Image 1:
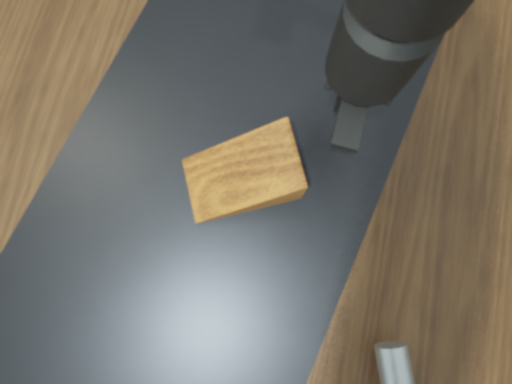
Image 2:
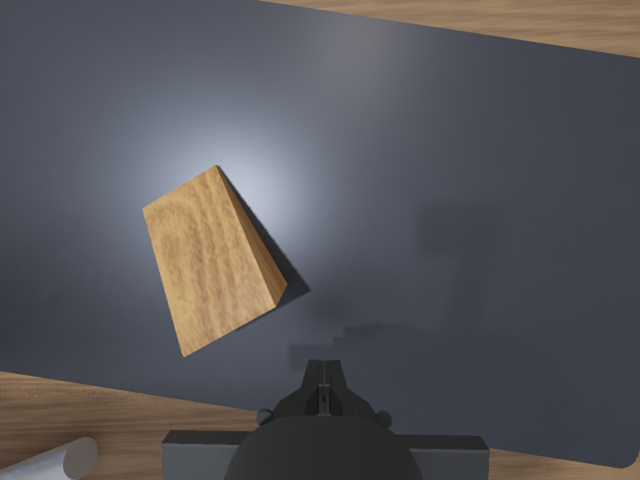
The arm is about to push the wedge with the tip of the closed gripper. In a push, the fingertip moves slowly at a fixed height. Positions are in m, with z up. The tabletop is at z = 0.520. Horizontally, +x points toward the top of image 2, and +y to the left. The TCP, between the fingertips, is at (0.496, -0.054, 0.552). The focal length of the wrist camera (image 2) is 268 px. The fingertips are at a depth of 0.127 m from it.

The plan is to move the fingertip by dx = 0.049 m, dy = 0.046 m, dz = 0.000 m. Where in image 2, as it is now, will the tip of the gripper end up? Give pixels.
(224, 270)

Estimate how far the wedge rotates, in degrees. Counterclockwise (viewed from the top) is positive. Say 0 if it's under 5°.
18
